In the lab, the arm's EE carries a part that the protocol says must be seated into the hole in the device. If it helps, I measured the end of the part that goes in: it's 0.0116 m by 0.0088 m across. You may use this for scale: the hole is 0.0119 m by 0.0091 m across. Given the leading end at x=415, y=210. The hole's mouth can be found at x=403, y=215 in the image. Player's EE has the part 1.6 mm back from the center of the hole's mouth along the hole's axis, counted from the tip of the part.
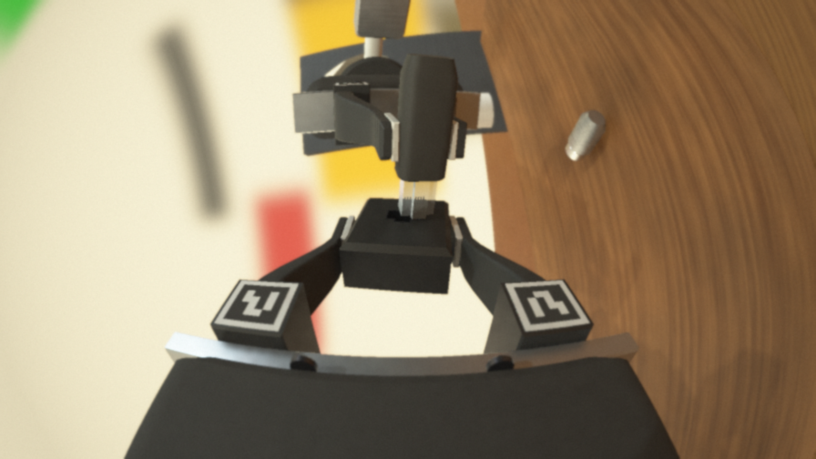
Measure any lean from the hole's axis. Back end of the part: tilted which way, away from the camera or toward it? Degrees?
Toward the camera, 8°

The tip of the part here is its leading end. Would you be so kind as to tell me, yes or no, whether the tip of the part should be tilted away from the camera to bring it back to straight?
No

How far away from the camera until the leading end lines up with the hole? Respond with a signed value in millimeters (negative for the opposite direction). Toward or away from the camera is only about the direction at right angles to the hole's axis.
-0.3

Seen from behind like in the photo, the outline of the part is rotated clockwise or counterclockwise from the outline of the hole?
counterclockwise
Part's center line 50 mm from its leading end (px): x=429, y=69
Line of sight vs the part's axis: 58°
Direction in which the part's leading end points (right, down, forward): [-0.06, 0.82, 0.57]
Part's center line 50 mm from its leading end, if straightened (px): x=417, y=68
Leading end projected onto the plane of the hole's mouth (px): x=415, y=214
